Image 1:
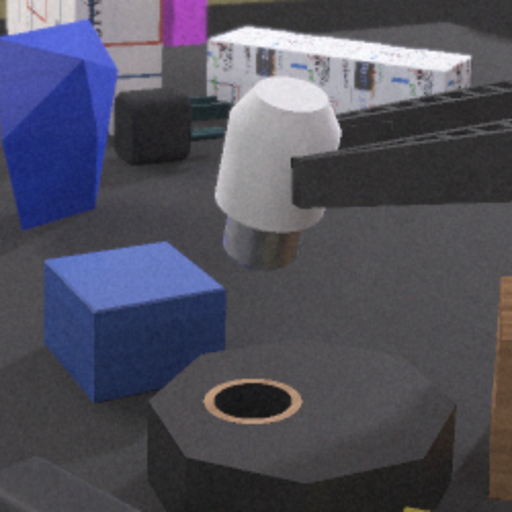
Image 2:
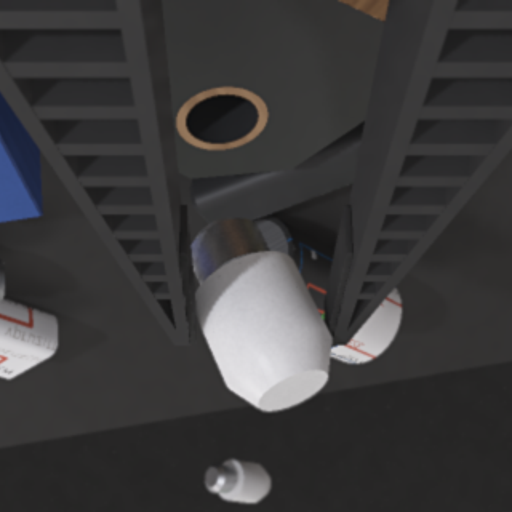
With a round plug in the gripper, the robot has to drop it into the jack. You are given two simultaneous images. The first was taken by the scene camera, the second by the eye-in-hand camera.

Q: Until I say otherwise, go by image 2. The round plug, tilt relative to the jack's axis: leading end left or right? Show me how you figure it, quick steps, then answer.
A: Leading end at [219, 235]
30 mm back along its center line: [273, 350]
If it were straight, that would be at [236, 361]
The difference has a component of 38.9 px right
At about 4.89 px/mm, that's 38.9 / 4.89 = 8.0 mm
Its back end leans asin(8.0 / 30) = 15° that way, so its leading end points left
Answer: left
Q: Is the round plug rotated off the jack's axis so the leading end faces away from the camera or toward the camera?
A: away
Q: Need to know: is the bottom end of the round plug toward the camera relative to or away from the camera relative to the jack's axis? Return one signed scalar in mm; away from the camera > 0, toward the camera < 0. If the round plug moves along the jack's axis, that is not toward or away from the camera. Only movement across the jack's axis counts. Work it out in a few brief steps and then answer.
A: Image 2: leading end at [219, 235], jack at [222, 119]
Image 1: leading end at [258, 256], jack at [253, 400]
Let g be the gap along the axis, d the offset away from image 2's camera, and s the offset to the right in image 2
s ≈ -3.9 mm
In image 2 it looks 23.2 mm out along the axis: 0.78 g + 0.63 d + 0.01 s = 23.2
In image 1 it looks 30.2 mm out along the axis: 0.89 g - 0.2 d - 0.4 s = 30.2
Solving: g = 31.7 mm, d = -2.3 mm
Answer: -2.3
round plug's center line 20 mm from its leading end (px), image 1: [274, 177]
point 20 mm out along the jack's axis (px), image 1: [255, 314]
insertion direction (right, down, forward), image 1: [-0.05, 0.98, 0.19]
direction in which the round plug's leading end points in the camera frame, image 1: [-0.21, 0.90, 0.39]
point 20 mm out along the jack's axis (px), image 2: [232, 193]
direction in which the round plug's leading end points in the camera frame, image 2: [-0.37, -0.86, 0.35]
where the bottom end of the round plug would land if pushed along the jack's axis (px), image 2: [204, 116]
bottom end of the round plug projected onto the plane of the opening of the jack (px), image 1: [254, 391]
